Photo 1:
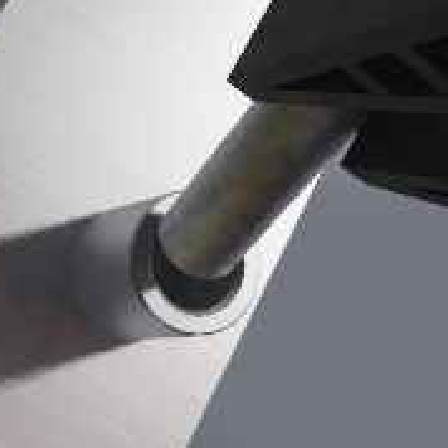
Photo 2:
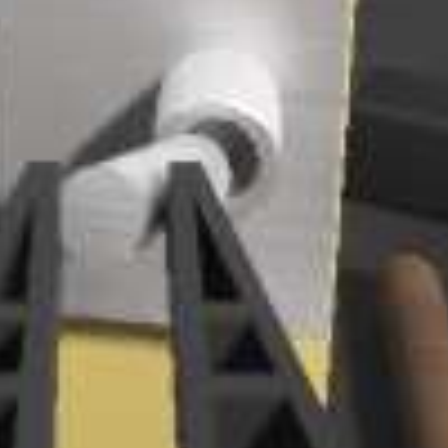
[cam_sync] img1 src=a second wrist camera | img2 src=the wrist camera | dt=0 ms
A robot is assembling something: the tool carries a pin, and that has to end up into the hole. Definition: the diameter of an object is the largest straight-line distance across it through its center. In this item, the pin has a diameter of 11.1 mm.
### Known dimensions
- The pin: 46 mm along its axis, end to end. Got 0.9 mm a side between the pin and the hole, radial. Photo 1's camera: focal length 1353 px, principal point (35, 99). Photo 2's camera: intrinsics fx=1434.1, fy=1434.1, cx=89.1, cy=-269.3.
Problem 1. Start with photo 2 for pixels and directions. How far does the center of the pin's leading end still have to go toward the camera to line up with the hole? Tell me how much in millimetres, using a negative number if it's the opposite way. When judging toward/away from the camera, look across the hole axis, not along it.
-1
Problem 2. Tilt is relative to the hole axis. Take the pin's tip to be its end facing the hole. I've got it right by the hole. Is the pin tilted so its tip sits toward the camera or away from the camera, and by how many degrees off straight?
Tip away from the camera, 20°
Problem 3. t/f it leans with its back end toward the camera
true
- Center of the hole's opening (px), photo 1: (197, 261)
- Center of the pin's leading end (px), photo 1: (198, 241)
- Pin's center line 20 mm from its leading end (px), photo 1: (267, 159)
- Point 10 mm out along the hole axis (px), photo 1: (234, 255)
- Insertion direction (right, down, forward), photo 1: [-0.36, 0.19, 0.91]
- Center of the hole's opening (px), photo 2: (215, 162)
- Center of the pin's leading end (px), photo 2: (192, 173)
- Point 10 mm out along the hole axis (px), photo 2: (213, 195)
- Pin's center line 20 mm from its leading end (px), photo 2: (157, 189)
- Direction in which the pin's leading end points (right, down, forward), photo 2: [0.30, 0.18, 0.94]
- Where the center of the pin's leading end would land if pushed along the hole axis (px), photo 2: (194, 157)
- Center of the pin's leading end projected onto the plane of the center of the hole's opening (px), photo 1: (180, 244)
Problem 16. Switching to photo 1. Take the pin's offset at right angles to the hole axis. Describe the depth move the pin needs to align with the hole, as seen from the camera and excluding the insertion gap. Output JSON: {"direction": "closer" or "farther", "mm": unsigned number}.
{"direction": "farther", "mm": 2}
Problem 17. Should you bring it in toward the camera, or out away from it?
Out away from it
